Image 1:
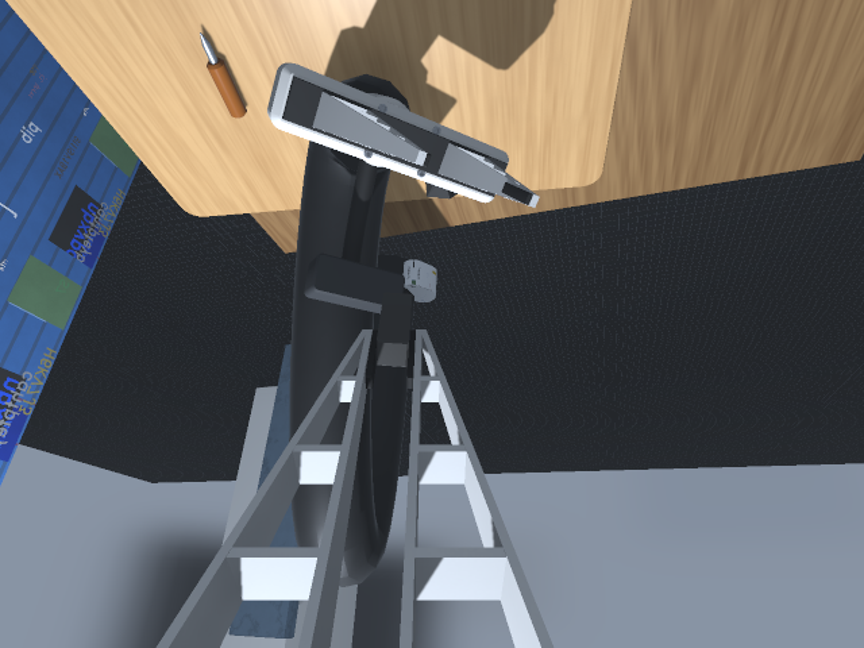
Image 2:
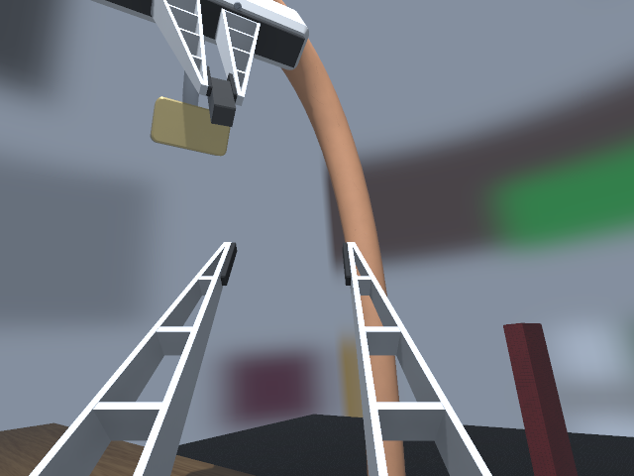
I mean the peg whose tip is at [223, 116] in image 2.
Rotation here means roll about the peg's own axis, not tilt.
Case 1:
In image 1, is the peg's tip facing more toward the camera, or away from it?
Away
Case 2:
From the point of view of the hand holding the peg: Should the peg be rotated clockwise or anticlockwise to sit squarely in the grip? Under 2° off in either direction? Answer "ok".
Anticlockwise
